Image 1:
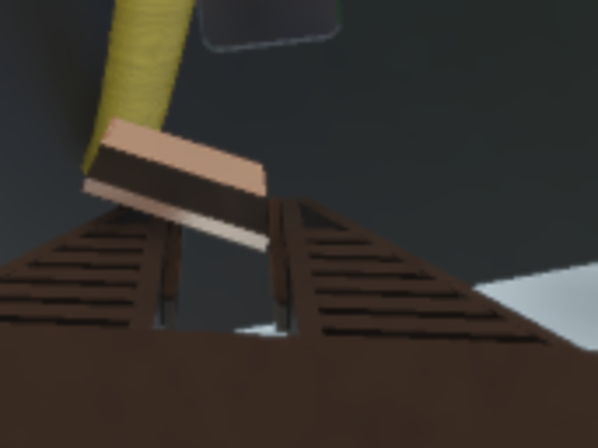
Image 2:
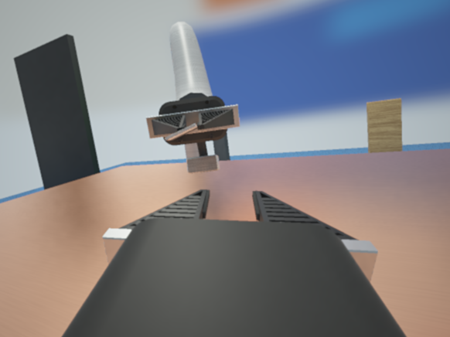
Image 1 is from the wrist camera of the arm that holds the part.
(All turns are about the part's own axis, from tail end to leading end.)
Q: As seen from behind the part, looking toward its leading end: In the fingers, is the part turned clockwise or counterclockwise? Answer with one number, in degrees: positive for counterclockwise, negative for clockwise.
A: -18
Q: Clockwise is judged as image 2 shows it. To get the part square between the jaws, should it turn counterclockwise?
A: No
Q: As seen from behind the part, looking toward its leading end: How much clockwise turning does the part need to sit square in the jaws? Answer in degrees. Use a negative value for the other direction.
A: -18
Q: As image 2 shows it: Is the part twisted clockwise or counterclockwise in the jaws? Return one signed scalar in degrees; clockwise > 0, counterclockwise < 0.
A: -18
